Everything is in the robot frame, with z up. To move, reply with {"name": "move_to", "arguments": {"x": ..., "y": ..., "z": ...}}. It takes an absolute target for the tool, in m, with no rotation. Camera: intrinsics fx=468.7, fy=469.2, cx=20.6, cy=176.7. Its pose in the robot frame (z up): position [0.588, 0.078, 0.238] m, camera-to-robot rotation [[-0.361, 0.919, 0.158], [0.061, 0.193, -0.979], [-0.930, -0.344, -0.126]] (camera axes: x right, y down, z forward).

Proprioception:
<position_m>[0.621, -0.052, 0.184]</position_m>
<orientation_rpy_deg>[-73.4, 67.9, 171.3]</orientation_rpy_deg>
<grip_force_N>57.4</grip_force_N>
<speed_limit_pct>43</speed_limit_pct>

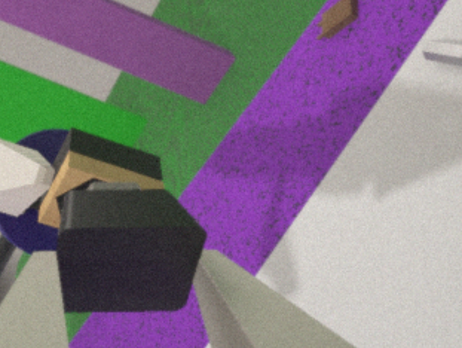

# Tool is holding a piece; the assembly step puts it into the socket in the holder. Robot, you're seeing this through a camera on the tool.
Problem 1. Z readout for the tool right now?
0.184
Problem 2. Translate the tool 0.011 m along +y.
{"name": "move_to", "arguments": {"x": 0.621, "y": -0.041, "z": 0.184}}
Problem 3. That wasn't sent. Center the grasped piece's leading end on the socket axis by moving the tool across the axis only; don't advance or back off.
{"name": "move_to", "arguments": {"x": 0.633, "y": -0.060, "z": 0.181}}
